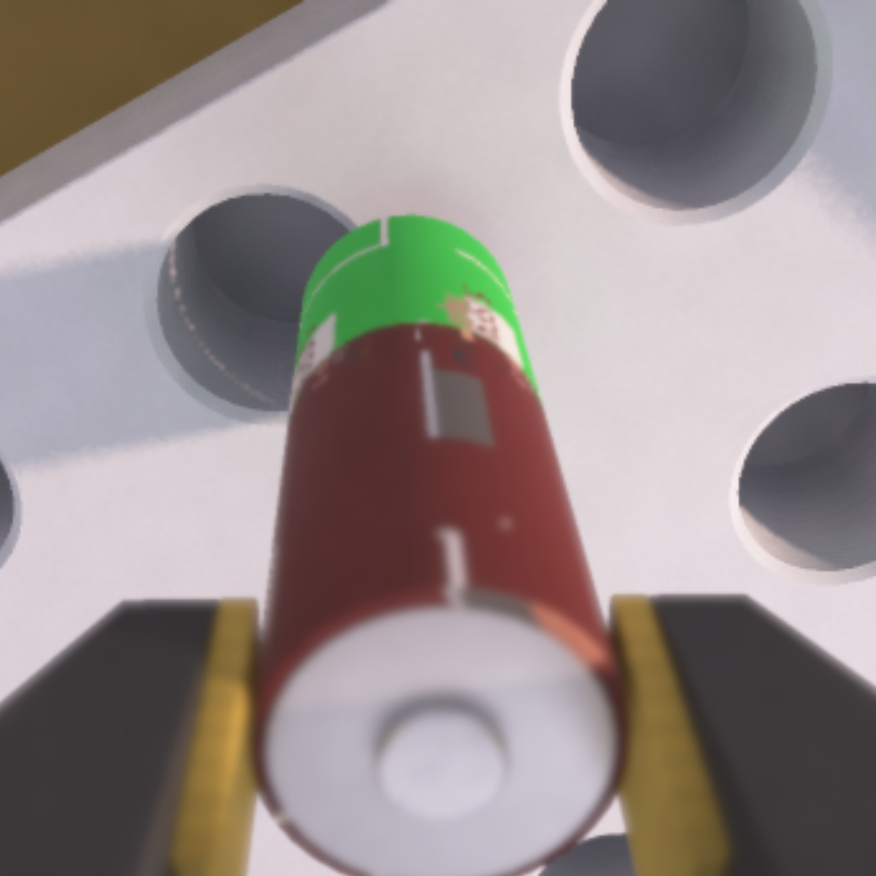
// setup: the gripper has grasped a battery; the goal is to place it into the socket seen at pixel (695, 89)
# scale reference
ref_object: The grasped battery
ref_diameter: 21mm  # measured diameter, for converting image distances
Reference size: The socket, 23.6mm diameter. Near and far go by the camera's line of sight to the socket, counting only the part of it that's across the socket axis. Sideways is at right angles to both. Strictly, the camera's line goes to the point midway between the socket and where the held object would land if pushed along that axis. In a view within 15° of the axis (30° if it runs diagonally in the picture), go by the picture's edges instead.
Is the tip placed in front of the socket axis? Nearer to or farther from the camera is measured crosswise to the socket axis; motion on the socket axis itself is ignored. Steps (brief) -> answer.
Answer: Tip at [407, 320], socket at [695, 89]
Gap along the axis ≈ 6.7 mm
Pushed straight in, it lands at [406, 298]
Its miss has a component of 78.7 px away from the viewer
Scale that way ≈ 9.96 px/mm
Offset = 78.7 / 9.96 = 7.9 mm
So: No
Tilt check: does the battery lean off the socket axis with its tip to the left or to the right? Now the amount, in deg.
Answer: Left, 1°
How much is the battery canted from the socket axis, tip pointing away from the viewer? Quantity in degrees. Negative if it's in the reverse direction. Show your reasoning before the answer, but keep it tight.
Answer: If it were straight, the battery would be seen about 19° from end-on
It's seen about 19° from end-on
Its tail end leans 19 - 19 = 0°
So: 0
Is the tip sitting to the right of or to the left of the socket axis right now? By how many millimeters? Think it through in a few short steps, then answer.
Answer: Tip at [407, 320], socket at [695, 89]
Gap along the axis ≈ 6.7 mm
Pushed straight in, it lands at [406, 298]
Its miss has a component of 342.9 px to the left
Scale that way ≈ 10.27 px/mm
Offset = 342.9 / 10.27 = 33.4 mm
So: Left, 33.4 mm
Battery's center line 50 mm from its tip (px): [426, 572]
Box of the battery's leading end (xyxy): [302, 214, 512, 417]
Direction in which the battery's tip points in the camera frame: [-0.02, -0.53, 0.85]
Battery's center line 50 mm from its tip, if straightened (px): [411, 570]
